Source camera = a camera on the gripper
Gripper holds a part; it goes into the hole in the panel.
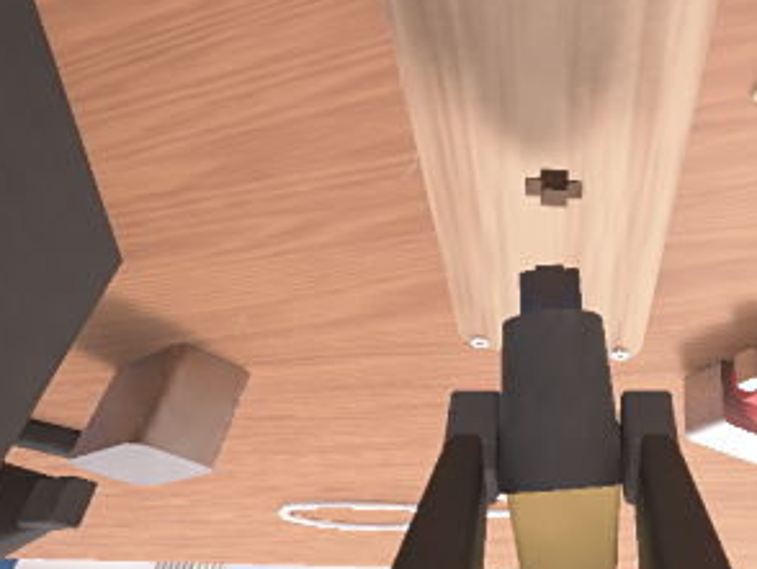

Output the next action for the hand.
Tilt the part's tail end 10° left and 16° towards the camera, pivoting on its tip. Shift the part 1.1 mm left and 2.3 mm towards the camera. Then push it straight in.

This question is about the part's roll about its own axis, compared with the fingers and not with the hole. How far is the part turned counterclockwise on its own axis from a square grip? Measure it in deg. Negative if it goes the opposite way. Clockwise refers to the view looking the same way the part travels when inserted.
0

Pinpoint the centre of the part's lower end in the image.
[549, 273]

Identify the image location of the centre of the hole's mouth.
[553, 188]

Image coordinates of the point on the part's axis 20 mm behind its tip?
[556, 388]

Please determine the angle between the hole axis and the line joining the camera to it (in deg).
51

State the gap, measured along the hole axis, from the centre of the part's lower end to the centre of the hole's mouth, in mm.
17.8

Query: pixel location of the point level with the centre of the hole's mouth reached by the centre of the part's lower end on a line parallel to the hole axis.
[558, 196]
